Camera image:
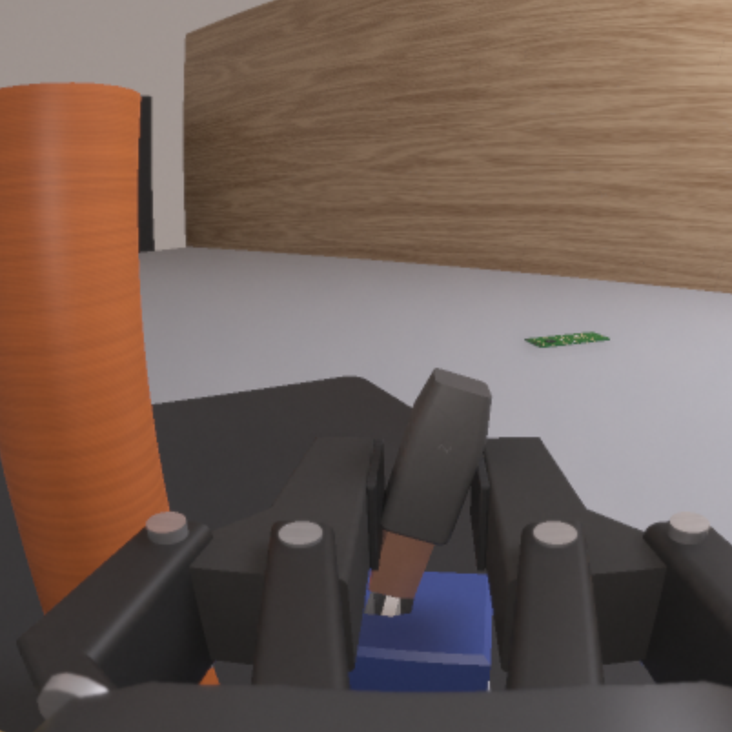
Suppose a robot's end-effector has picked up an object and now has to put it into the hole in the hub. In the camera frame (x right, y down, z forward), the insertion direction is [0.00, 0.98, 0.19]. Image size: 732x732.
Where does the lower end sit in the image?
(391, 583)
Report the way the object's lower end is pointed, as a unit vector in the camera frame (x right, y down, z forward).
[-0.30, 0.94, 0.13]
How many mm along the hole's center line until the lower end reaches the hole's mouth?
5.5 mm
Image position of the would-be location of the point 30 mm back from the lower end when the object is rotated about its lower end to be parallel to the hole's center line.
(386, 410)
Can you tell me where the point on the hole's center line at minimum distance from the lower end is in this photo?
(389, 574)
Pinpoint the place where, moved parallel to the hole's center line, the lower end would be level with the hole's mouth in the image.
(392, 609)
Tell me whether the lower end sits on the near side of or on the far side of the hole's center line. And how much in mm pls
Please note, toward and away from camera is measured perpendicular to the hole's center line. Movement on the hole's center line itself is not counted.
near side, 2.5 mm
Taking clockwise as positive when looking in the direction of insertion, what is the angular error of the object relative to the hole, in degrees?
-6.0°
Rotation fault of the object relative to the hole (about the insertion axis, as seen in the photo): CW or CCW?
CCW
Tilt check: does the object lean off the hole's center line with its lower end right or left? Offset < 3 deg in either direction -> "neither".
left
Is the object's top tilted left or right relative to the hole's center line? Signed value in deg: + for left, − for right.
-17.7
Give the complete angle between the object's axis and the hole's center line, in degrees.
17.8 deg
